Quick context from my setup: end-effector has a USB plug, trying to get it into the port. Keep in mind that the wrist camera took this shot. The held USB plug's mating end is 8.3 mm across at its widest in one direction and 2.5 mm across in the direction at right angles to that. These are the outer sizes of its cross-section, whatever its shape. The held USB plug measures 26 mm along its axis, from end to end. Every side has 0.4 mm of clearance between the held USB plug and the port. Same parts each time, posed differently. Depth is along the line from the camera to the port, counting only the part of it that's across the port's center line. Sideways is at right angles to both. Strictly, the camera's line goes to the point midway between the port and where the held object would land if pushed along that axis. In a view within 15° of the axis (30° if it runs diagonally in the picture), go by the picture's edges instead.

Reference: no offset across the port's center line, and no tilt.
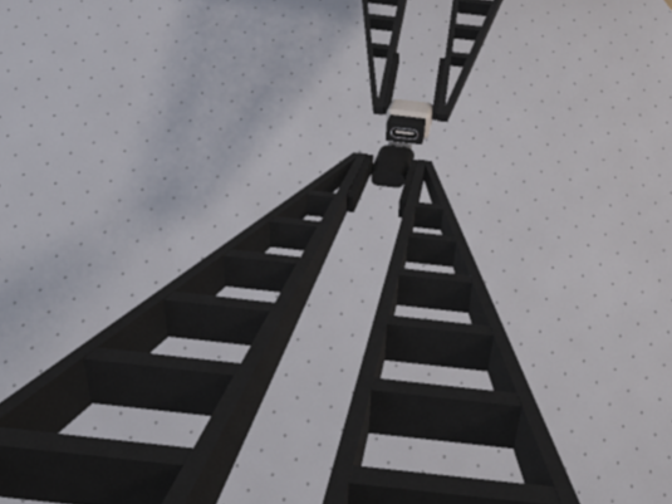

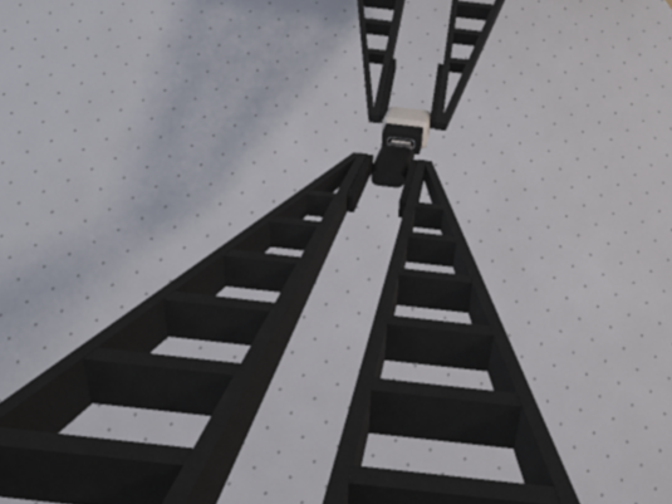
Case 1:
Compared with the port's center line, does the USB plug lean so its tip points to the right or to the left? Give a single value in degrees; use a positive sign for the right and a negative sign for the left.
0.0
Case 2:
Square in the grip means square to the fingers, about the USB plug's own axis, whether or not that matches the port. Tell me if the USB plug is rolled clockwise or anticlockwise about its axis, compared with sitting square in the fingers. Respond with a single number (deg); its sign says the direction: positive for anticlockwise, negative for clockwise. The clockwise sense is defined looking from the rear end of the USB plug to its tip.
0.0
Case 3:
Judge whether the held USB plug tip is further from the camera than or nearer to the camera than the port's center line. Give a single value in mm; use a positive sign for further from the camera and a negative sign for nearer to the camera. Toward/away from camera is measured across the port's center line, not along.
0
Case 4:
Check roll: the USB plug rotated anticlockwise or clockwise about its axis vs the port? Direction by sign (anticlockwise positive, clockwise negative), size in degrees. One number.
0.0

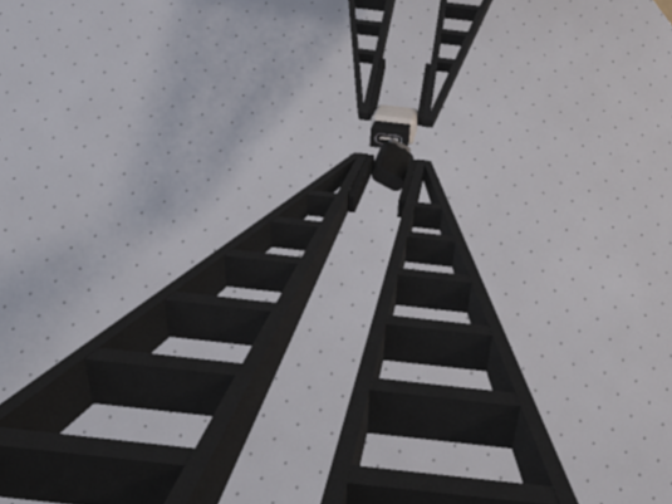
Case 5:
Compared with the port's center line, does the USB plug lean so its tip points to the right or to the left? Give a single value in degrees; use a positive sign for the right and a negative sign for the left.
0.0
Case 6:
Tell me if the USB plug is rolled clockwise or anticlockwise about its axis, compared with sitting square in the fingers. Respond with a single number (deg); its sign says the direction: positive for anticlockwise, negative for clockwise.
-24.7
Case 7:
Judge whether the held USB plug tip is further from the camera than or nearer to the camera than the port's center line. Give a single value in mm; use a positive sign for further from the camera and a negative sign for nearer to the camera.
-4
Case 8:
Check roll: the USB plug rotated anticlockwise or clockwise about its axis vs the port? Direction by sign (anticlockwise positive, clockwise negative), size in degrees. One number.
-24.7
